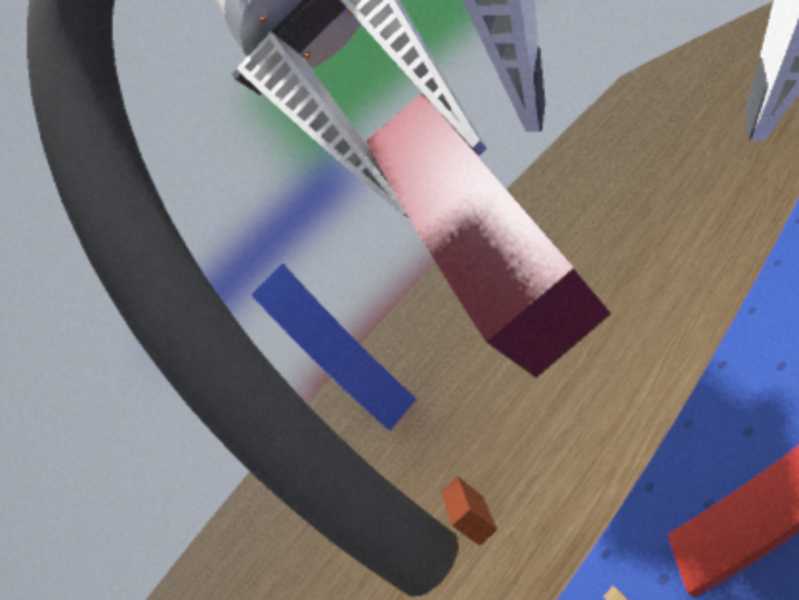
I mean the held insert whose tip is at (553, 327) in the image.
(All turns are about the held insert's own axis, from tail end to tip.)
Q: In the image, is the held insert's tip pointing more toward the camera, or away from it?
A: Toward
